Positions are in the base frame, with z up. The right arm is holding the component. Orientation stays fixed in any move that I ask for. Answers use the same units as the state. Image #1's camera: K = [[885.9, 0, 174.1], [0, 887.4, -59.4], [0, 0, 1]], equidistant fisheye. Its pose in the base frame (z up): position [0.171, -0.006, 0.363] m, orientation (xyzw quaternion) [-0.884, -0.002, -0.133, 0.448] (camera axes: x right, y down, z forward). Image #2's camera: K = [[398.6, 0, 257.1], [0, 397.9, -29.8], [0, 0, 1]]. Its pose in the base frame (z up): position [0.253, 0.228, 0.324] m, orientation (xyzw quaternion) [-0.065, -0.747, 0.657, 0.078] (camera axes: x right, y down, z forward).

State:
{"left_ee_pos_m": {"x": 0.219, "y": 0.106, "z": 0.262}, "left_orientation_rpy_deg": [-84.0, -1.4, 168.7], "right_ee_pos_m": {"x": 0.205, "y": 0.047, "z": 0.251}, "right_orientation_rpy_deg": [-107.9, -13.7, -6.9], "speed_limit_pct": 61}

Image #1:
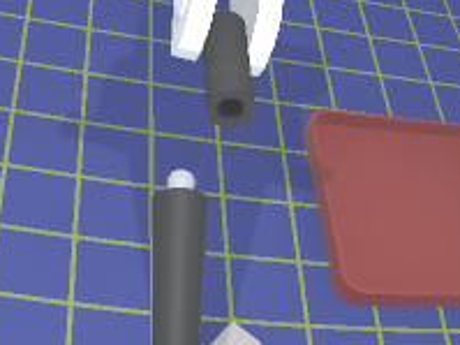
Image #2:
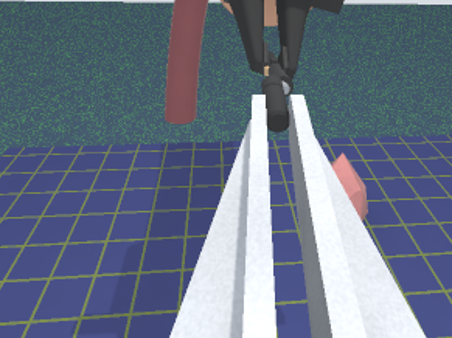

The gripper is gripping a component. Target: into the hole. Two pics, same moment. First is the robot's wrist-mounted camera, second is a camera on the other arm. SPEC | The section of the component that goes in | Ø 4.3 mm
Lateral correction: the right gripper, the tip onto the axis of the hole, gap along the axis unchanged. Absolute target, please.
{"x": 0.211, "y": 0.047, "z": 0.259}
